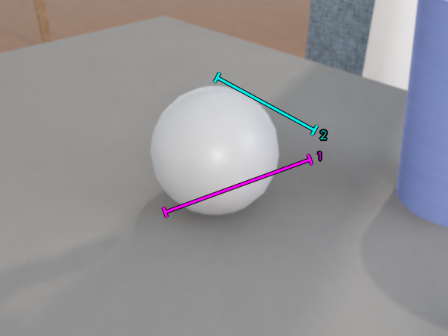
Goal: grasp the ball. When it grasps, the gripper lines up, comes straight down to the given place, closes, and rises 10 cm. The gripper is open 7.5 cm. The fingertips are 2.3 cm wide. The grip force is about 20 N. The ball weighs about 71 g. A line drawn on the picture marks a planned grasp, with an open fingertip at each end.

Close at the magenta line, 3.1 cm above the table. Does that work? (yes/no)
no
